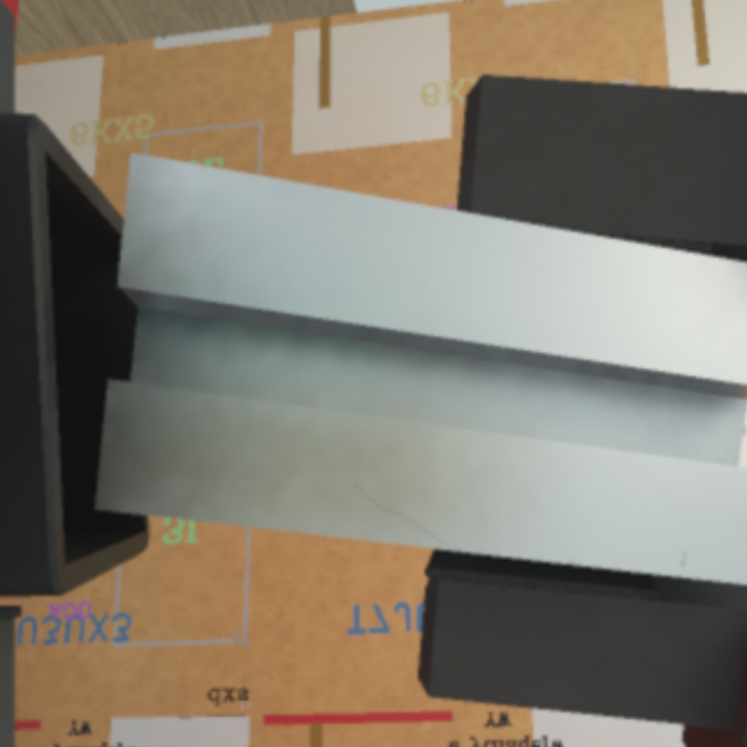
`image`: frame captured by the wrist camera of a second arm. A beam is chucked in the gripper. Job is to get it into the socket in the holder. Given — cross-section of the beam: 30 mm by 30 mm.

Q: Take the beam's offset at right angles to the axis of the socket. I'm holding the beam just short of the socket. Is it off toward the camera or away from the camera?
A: It's off away from the camera.

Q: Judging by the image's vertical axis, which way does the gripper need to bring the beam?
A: Down

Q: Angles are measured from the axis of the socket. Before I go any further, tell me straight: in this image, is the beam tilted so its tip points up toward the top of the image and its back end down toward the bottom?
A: Yes
